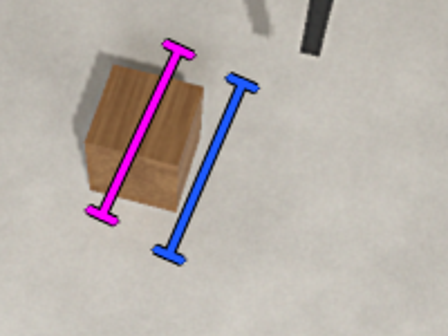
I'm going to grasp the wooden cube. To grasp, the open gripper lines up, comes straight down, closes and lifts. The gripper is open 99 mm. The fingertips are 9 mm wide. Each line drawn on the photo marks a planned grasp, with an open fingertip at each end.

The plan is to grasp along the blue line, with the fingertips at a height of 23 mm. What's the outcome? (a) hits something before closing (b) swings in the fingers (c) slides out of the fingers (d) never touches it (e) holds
d
